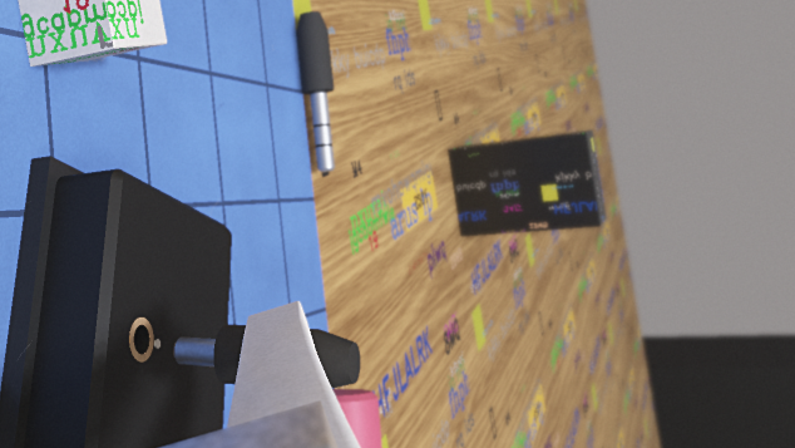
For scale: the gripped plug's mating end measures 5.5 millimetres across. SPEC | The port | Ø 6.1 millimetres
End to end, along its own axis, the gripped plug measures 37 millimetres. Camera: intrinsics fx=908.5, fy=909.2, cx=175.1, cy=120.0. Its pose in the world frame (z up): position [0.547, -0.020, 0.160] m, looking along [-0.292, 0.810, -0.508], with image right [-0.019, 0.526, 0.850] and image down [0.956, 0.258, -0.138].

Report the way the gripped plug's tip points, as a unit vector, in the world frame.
[-0.07, -0.06, -1.00]

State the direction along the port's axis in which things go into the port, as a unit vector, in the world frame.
[0.00, 0.00, -1.00]

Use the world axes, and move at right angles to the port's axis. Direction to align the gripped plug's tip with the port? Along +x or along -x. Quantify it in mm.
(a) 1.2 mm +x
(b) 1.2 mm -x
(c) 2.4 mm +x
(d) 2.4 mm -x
d

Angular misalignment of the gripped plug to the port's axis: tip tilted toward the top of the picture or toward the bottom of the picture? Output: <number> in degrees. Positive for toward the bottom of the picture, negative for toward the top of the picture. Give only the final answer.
-4

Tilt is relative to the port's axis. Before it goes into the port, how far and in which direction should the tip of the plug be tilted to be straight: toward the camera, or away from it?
3° away from the camera

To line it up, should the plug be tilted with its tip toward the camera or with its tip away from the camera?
Tilt it 3° with its tip away from the camera.

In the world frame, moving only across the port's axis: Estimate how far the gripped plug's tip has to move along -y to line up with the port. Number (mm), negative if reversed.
-1.0

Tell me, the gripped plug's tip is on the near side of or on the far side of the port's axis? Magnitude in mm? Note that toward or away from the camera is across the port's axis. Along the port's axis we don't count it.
near side, 1.2 mm

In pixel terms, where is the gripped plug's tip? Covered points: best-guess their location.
(177, 350)

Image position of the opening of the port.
(141, 339)

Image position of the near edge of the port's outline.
(133, 339)

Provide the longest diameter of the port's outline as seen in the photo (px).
30 px

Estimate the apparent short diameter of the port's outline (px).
16 px

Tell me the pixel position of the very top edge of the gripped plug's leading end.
(178, 340)

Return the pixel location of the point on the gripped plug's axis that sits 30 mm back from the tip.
(317, 360)

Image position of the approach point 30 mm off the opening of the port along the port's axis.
(269, 337)

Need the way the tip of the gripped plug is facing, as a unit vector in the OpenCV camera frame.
[-0.88, 0.06, 0.47]

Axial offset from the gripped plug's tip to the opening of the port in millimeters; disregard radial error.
9.6 mm

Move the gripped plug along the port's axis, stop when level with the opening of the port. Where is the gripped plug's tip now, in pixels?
(138, 350)
